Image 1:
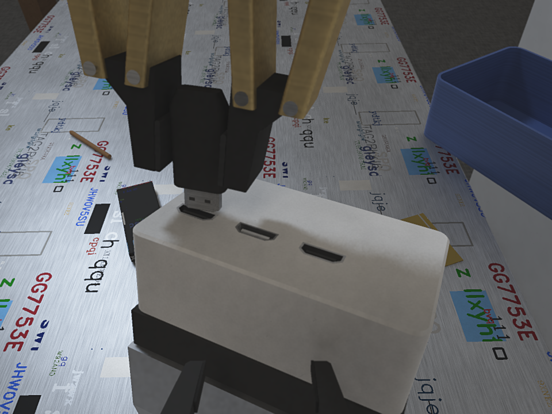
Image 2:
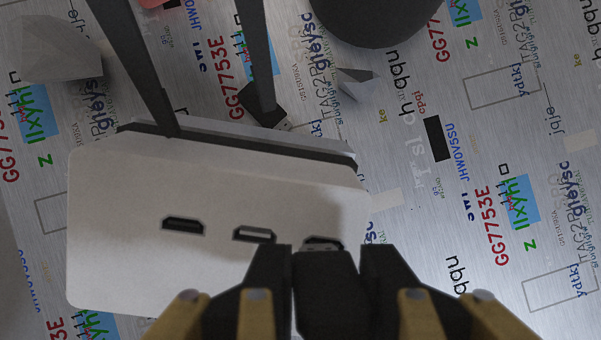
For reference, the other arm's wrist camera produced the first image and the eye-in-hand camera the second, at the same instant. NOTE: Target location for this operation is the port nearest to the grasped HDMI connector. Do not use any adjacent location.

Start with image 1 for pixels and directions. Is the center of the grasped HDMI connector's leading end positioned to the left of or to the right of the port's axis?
right
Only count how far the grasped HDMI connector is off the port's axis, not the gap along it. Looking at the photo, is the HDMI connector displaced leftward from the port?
No
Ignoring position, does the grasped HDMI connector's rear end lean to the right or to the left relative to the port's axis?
left
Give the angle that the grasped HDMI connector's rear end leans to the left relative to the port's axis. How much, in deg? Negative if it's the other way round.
2
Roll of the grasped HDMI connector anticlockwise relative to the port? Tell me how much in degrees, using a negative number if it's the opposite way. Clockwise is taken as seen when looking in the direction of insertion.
10
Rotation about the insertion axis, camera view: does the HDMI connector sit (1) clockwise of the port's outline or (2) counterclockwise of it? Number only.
2
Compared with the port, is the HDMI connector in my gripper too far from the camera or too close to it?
It's too close to the camera.
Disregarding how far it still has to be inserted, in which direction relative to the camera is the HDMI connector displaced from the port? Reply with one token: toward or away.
toward
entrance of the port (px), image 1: (195, 212)
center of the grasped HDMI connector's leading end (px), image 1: (202, 207)
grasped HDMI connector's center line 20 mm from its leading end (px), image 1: (201, 158)
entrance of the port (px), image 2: (324, 245)
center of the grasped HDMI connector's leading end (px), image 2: (317, 249)
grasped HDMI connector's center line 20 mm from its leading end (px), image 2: (325, 279)
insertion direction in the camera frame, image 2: [-0.03, -0.25, 0.97]
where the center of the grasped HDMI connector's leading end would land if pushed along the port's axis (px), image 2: (317, 245)
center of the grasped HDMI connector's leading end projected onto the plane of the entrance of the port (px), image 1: (202, 214)
